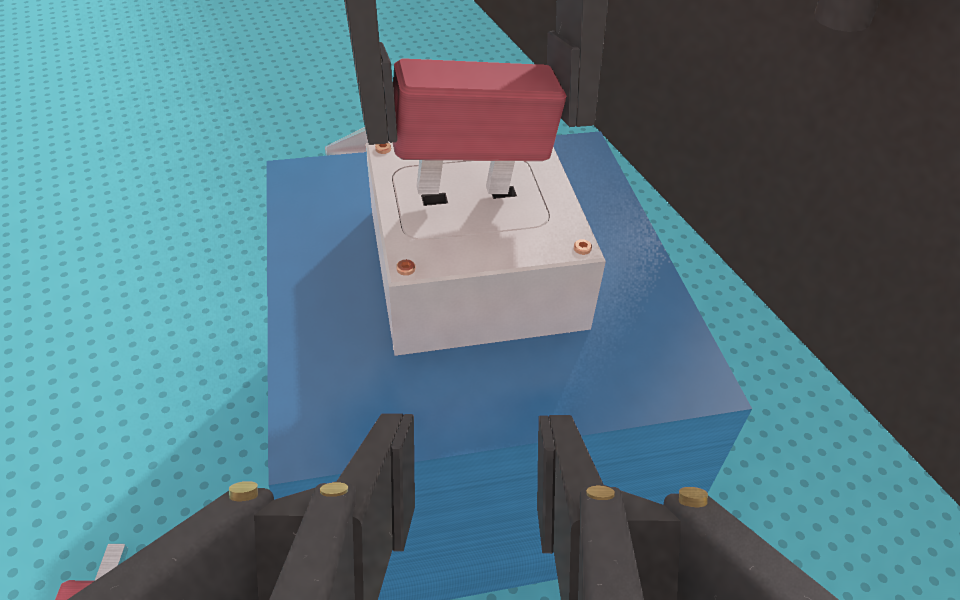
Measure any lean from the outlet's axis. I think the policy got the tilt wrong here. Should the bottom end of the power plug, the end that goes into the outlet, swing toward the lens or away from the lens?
away

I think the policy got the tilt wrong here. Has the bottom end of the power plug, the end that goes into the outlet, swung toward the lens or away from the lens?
toward

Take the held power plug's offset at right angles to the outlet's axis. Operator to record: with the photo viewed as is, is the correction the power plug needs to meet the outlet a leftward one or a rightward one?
Rightward

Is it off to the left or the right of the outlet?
left

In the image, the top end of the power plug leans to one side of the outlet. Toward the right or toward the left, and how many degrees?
Toward the right, 6.8°

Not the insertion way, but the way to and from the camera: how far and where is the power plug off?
2 mm too close to the camera
